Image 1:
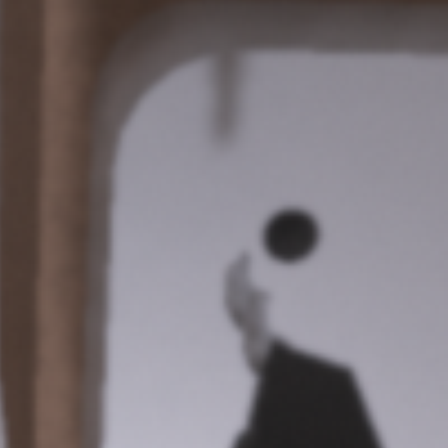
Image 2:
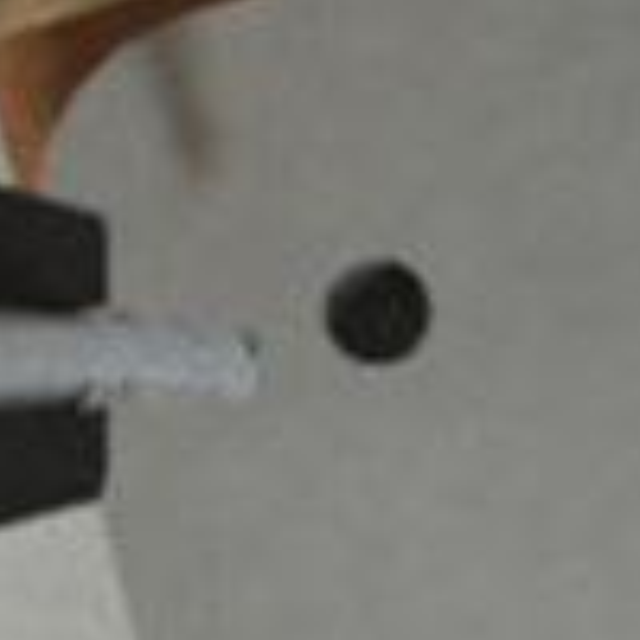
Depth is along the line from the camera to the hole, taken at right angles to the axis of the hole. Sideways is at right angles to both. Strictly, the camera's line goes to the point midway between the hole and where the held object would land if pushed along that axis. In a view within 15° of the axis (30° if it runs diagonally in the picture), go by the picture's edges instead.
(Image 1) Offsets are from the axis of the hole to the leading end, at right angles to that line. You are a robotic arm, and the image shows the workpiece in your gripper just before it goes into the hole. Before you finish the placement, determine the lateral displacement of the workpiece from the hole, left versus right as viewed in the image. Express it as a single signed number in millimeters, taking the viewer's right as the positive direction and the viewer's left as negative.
-5 mm

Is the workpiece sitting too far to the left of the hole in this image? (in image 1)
Yes
